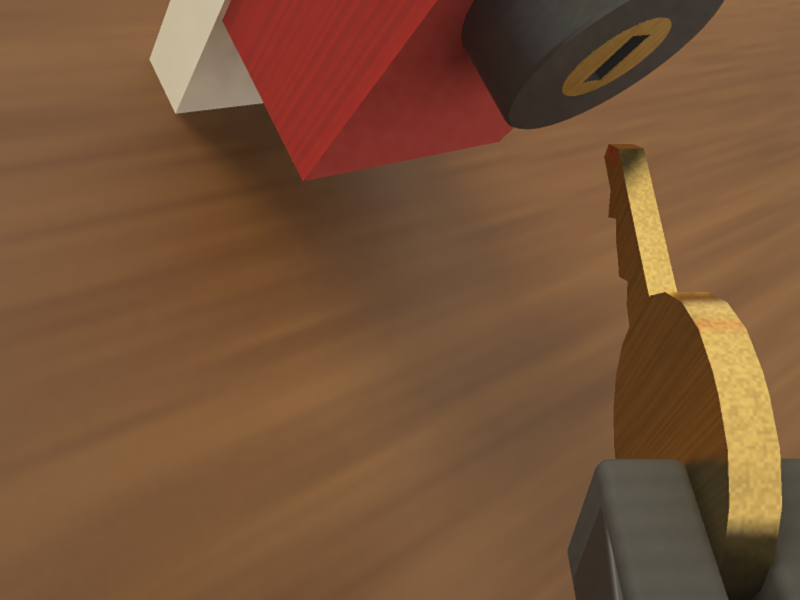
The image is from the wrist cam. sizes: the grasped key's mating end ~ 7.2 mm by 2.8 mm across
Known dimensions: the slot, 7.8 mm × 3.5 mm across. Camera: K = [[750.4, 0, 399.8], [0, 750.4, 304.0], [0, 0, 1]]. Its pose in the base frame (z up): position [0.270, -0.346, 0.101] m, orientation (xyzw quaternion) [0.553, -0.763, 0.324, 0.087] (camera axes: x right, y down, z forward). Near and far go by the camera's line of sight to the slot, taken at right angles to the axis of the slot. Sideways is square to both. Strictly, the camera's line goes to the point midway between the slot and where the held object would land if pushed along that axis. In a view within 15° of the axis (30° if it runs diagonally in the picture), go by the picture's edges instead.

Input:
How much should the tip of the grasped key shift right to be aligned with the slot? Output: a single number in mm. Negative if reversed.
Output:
4.7
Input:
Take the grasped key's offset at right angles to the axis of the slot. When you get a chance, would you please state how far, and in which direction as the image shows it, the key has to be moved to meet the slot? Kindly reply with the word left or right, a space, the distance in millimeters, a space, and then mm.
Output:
right 4.7 mm
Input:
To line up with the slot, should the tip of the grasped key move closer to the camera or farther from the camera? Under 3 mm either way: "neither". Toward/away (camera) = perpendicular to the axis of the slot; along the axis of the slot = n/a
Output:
Closer
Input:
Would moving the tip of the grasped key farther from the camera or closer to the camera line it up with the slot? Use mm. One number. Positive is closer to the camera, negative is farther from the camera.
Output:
4.0
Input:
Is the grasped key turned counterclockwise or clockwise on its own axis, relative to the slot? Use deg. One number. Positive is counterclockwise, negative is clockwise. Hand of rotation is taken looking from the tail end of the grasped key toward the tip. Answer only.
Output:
28
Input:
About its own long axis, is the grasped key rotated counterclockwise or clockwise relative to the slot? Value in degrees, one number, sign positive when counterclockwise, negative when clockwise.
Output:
28
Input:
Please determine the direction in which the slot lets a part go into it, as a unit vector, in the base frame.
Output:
[1.00, 0.10, 0.00]
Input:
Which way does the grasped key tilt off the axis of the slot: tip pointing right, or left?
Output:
Right
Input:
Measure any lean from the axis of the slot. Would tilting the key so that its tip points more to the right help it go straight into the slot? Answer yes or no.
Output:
no
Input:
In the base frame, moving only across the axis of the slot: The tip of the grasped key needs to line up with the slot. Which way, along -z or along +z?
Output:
+z
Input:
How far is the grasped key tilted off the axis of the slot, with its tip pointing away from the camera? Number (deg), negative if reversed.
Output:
30
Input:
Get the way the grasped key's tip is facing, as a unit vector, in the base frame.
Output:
[0.89, -0.45, -0.06]
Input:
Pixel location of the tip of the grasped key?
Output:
(618, 150)
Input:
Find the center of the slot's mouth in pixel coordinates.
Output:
(615, 58)
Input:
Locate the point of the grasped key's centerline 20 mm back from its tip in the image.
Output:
(648, 297)
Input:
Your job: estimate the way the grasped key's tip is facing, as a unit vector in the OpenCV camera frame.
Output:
[-0.01, -0.86, 0.52]
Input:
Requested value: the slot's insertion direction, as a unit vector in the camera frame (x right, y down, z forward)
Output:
[-0.45, -0.88, 0.17]
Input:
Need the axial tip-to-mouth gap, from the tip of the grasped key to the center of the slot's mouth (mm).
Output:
8.1
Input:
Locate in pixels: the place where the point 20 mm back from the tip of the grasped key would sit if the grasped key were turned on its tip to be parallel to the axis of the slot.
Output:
(707, 302)
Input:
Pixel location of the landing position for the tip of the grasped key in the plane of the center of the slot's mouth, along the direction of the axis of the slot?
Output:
(583, 91)
